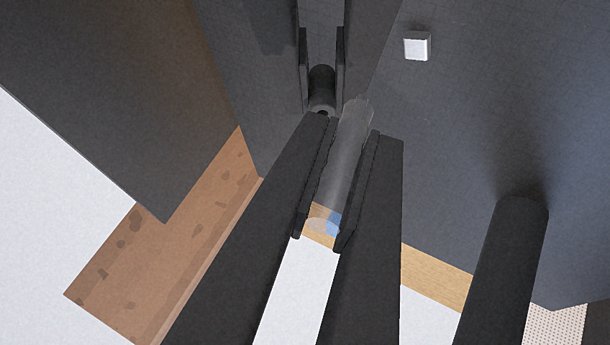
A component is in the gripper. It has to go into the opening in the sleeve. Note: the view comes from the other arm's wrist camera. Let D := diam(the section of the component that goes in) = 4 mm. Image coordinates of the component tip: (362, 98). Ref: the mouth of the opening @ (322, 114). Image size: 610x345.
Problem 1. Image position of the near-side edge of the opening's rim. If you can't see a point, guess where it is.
(322, 110)

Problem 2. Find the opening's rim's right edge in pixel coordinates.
(328, 113)

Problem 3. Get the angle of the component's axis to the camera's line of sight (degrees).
43 deg

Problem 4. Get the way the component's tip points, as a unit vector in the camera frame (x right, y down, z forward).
[0.30, -0.79, 0.54]

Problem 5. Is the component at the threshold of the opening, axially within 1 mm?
No

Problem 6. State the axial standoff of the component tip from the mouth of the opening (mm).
10.8 mm

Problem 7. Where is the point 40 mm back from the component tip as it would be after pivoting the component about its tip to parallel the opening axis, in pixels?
(372, 210)

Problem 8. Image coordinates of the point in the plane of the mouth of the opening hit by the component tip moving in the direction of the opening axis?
(359, 74)

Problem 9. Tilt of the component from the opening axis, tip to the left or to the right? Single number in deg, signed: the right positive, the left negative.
16

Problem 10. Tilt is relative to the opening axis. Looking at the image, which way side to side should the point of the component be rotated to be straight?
Left

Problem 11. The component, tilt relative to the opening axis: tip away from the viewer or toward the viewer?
Away

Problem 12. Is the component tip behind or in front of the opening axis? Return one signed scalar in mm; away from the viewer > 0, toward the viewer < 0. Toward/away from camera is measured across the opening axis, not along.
-18.4

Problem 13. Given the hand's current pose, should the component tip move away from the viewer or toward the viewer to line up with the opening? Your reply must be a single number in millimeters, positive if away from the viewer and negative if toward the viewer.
18.4
